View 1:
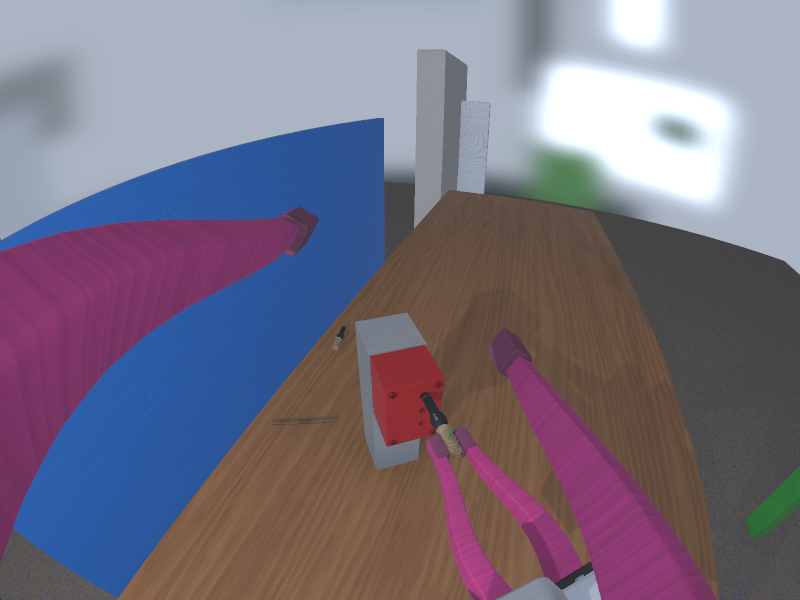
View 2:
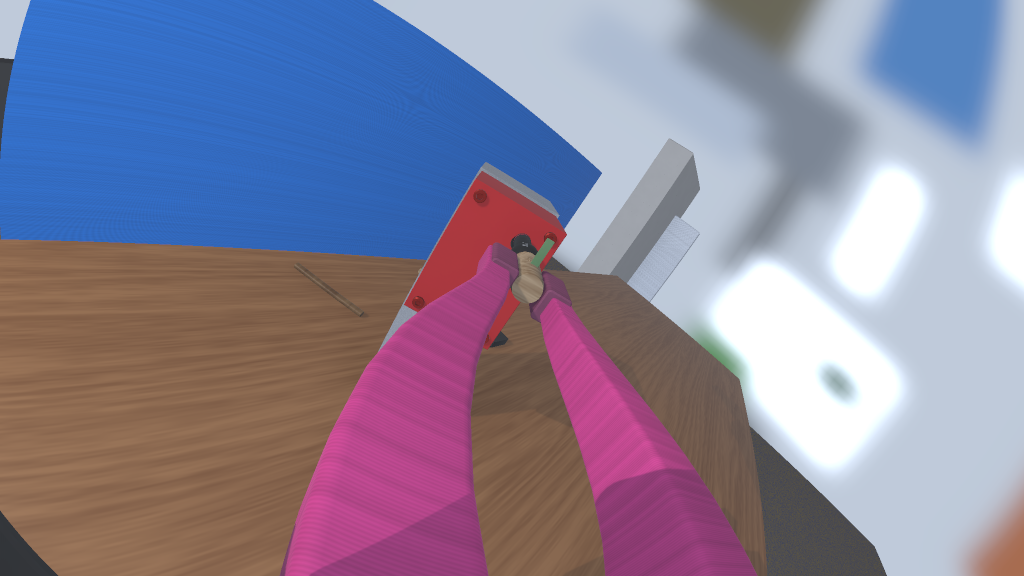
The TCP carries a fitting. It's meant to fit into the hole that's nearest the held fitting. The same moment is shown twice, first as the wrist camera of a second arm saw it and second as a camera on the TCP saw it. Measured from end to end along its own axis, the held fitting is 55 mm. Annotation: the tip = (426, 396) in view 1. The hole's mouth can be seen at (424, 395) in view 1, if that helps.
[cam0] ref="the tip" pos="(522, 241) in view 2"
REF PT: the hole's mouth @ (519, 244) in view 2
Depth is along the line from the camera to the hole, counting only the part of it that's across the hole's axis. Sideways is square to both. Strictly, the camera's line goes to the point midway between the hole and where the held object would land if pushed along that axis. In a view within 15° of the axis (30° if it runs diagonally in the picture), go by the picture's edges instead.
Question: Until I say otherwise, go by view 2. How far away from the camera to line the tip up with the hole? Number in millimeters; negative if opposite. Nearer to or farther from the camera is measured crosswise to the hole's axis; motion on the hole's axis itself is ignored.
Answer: +1.9

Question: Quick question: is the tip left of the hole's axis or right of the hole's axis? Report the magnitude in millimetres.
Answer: Right, 1.4 mm
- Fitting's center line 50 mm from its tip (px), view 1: (452, 447)
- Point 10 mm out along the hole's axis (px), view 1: (429, 404)
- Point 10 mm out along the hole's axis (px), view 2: (520, 250)
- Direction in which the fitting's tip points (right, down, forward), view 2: [0.00, -0.37, 0.93]
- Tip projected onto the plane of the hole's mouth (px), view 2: (521, 239)
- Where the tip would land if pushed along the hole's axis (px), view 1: (424, 393)
